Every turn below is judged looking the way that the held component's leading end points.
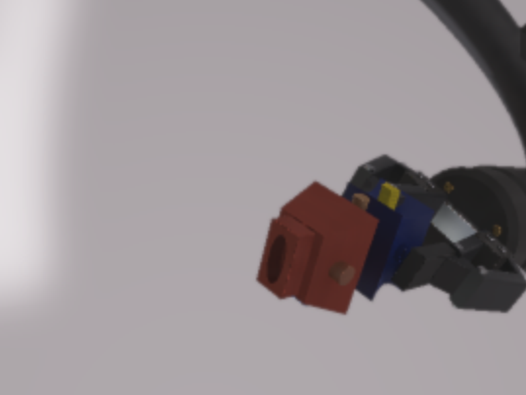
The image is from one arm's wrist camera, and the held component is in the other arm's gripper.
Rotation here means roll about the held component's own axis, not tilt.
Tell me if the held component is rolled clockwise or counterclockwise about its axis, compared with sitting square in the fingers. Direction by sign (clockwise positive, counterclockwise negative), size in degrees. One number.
12
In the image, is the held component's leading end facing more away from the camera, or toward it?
Toward
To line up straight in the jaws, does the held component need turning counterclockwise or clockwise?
Counterclockwise
